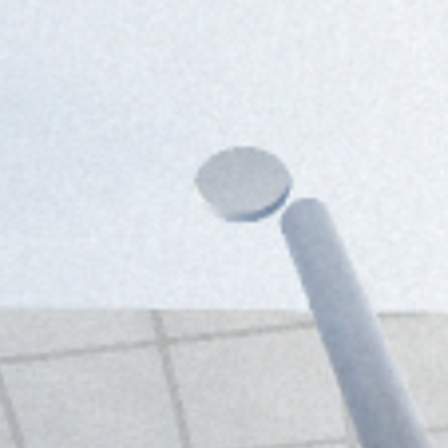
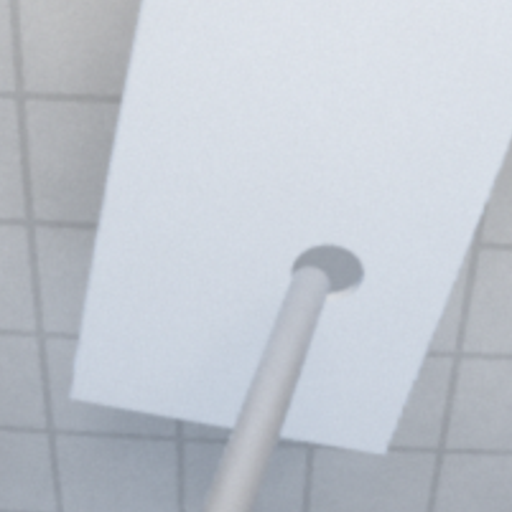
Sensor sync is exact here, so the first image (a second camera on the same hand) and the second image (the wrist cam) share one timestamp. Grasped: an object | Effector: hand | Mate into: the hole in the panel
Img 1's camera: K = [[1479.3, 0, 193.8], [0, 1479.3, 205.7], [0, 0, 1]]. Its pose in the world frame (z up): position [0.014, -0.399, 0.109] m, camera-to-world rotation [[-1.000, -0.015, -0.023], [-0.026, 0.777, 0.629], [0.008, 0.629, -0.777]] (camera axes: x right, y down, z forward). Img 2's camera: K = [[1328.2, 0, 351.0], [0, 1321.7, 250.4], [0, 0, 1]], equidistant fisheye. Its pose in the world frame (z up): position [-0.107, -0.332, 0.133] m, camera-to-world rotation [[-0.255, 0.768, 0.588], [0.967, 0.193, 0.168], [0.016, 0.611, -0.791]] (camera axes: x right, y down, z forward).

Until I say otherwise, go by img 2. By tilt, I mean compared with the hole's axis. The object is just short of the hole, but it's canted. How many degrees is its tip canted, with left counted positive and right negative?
-10°

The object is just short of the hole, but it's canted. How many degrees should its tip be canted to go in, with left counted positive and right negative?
+10°

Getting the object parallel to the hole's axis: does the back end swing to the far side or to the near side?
Far side

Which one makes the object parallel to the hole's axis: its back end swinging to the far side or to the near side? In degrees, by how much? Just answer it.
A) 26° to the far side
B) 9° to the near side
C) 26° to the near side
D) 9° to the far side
D

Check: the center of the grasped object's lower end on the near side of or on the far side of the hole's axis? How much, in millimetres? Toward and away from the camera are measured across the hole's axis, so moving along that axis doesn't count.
6.4 mm to the near side

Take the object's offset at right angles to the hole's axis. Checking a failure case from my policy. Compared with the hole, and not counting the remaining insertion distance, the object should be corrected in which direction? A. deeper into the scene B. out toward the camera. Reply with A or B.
A

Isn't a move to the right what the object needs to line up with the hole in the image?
Yes

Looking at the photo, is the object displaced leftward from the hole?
Yes
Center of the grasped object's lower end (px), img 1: (305, 221)
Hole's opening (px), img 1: (242, 185)
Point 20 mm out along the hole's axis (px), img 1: (249, 316)
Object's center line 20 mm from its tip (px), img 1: (349, 328)
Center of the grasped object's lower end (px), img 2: (310, 283)
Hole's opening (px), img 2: (327, 273)
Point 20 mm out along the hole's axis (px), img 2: (327, 369)
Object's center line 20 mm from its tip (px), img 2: (280, 366)
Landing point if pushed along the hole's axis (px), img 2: (311, 237)
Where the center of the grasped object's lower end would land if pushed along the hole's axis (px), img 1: (299, 158)

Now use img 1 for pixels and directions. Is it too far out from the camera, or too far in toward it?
Too far in toward the camera, 3.0 mm.

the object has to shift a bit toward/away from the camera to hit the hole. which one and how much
away, 3.0 mm
